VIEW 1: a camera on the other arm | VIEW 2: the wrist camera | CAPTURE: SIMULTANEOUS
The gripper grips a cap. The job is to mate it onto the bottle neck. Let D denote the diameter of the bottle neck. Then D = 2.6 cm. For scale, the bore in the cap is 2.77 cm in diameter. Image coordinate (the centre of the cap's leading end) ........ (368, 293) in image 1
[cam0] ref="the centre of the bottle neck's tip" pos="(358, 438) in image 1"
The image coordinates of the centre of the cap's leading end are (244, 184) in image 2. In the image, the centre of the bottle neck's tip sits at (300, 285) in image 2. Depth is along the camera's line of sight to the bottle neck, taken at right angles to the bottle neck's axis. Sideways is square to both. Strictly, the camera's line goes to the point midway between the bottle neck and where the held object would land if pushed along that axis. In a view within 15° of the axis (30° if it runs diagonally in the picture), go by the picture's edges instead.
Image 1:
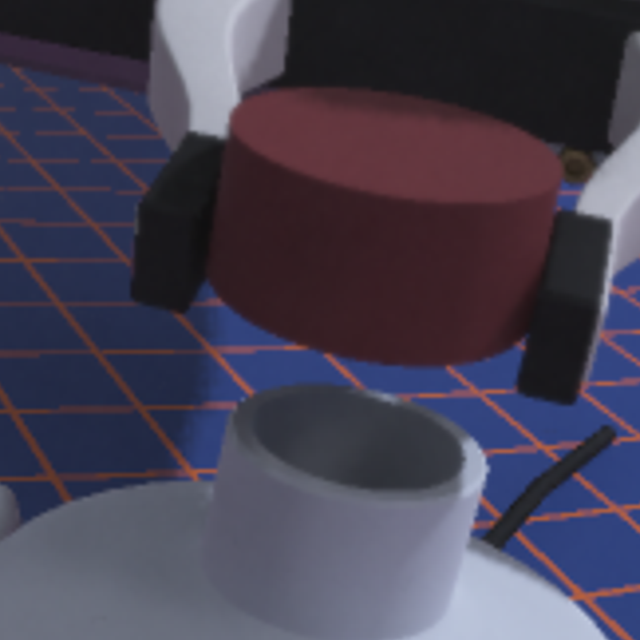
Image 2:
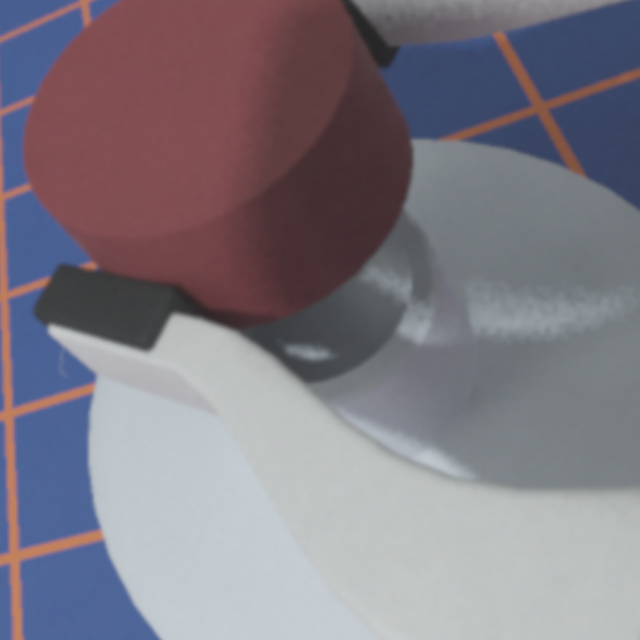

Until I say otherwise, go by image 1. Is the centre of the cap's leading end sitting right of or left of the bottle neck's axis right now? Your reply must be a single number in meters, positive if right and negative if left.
-0.0020
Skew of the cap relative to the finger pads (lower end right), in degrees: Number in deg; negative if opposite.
0
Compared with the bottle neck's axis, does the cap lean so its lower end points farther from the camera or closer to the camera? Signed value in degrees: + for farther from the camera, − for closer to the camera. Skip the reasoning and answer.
3
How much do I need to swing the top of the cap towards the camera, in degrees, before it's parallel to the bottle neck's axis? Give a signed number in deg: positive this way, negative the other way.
-3
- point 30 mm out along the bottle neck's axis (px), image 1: (421, 135)
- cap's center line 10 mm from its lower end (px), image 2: (198, 120)
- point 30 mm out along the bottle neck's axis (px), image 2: (180, 105)
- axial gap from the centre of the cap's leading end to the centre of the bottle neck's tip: 0.0148 m
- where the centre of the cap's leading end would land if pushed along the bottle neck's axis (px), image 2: (297, 266)
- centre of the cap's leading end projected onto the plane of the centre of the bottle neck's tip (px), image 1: (337, 438)
